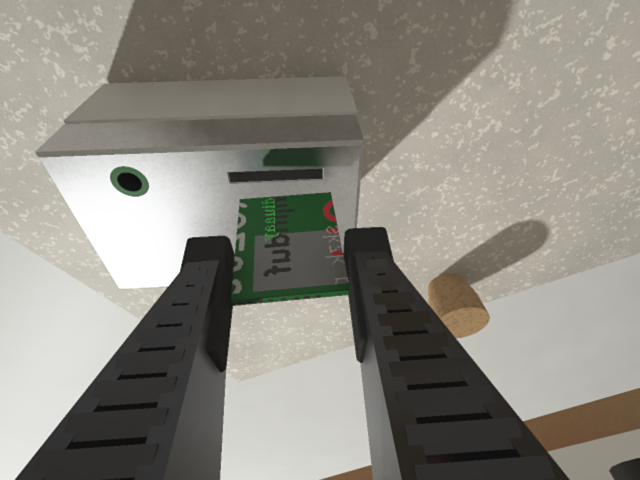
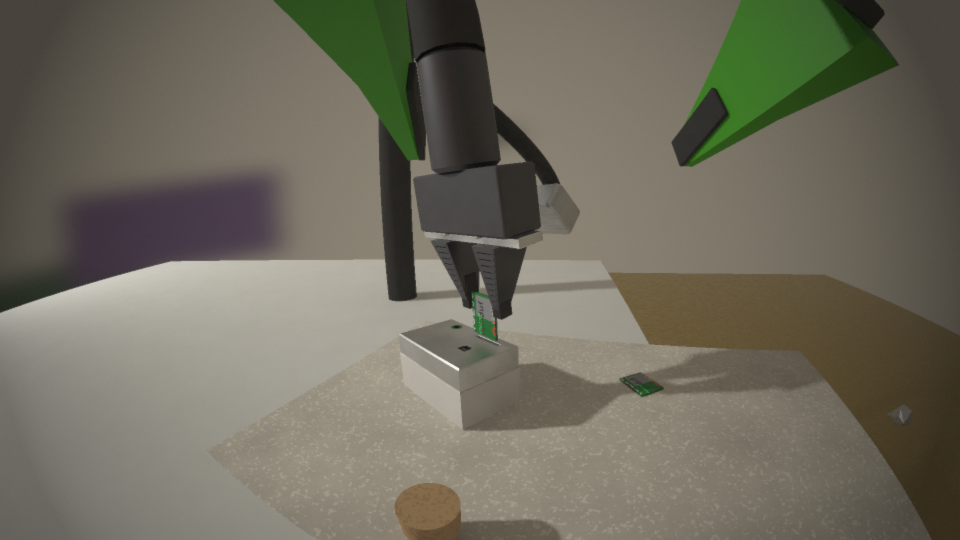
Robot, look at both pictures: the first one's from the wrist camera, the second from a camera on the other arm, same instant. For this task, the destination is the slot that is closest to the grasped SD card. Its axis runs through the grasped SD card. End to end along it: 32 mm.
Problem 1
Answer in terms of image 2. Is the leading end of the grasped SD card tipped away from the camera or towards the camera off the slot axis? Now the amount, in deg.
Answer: away, 4 degrees

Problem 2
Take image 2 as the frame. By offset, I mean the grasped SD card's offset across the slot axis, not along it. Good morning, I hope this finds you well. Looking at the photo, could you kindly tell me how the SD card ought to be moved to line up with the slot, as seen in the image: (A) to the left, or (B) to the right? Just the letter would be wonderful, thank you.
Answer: B

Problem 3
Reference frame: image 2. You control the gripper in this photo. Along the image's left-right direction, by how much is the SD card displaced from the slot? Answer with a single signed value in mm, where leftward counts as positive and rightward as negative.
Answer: +1 mm

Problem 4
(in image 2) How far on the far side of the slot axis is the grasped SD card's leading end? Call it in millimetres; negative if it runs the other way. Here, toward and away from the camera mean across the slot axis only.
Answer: -4

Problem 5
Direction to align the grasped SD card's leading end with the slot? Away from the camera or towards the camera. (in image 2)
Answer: away
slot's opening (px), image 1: [276, 176]
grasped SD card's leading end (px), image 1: [285, 198]
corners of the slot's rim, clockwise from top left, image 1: [228, 172], [322, 169], [322, 179], [230, 183]
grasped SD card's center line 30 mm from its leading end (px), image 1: [290, 290]
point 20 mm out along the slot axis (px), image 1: [273, 224]
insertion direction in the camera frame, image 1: [-0.06, -0.68, 0.73]
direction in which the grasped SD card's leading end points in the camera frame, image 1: [-0.10, -0.72, 0.69]
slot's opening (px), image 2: [487, 340]
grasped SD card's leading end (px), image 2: [485, 335]
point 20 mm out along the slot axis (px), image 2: [486, 314]
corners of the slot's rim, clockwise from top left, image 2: [475, 336], [478, 335], [500, 344], [497, 345]
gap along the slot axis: 5 mm
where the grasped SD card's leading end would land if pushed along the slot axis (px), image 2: [485, 342]
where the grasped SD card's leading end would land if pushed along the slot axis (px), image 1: [286, 186]

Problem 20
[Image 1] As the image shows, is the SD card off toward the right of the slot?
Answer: Yes

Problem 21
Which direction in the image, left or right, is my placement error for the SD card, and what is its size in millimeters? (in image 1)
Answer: Right, 3 mm

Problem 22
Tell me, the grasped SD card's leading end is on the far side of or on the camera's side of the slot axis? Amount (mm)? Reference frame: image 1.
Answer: far side, 3 mm

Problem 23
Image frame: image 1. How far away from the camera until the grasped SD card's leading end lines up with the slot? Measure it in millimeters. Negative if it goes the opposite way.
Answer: -3
